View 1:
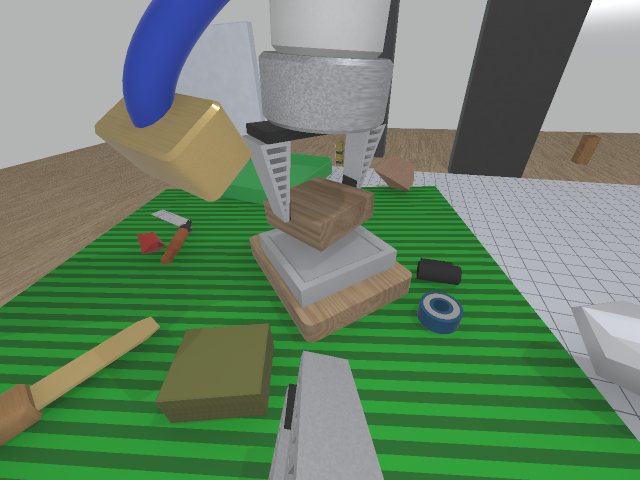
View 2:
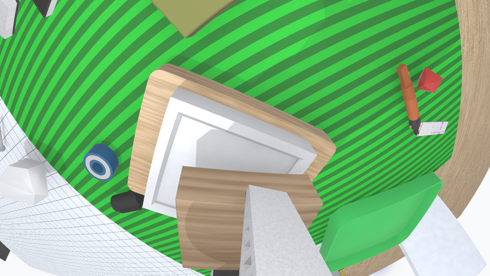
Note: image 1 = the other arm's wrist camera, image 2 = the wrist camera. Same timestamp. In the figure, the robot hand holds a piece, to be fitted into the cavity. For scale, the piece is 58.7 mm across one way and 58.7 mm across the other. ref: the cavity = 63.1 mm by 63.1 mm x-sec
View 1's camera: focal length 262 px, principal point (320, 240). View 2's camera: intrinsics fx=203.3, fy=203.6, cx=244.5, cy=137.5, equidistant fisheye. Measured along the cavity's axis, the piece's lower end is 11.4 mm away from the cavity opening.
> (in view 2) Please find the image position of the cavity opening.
(220, 186)

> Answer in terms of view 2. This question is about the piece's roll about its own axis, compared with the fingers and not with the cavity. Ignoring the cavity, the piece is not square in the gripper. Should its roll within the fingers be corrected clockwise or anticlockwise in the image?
Clockwise

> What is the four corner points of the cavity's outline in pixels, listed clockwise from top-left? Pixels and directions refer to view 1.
(270, 235), (335, 214), (382, 248), (306, 280)

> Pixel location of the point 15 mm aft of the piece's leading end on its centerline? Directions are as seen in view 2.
(241, 236)

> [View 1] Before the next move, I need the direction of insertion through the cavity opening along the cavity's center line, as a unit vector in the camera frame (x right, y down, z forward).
[0.04, 0.83, 0.55]

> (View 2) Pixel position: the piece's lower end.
(238, 213)

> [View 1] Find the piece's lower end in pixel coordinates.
(320, 220)

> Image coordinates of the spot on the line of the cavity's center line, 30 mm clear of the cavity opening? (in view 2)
(220, 233)

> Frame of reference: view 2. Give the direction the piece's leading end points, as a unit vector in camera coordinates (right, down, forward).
[-0.11, -0.49, 0.87]

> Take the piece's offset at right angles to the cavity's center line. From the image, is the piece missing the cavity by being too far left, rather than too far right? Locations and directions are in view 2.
No

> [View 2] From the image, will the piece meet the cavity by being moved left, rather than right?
Yes

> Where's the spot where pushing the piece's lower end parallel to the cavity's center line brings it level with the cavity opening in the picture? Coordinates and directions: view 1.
(320, 232)

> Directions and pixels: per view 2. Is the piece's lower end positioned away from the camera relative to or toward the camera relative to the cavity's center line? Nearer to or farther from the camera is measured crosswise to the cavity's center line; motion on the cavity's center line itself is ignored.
away

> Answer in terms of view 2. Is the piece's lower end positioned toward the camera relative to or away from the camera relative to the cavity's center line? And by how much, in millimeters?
away, 9.5 mm

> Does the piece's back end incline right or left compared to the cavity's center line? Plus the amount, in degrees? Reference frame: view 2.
right, 1°

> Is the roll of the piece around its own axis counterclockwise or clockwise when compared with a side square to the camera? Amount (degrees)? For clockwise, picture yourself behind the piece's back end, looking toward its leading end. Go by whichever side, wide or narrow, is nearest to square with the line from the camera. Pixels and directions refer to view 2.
clockwise, 13°

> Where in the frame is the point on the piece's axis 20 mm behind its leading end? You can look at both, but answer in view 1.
(318, 197)

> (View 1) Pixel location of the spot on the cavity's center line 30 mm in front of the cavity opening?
(322, 206)

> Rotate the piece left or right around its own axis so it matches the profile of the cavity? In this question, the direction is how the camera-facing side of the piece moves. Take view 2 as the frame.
right

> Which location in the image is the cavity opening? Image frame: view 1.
(323, 241)

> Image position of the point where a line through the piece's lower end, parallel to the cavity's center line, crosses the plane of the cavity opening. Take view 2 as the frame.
(237, 197)

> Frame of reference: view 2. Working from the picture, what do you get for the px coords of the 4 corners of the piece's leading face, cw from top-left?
(182, 165), (307, 174), (275, 241), (185, 239)

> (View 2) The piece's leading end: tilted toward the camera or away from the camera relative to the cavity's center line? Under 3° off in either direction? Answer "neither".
neither

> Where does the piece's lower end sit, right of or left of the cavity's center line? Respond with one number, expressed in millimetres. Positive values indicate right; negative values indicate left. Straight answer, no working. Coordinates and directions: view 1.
-2.0

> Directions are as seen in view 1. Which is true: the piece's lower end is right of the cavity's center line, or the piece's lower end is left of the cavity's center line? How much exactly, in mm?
left, 2.0 mm

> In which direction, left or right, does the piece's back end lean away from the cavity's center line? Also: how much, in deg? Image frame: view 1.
left, 2°
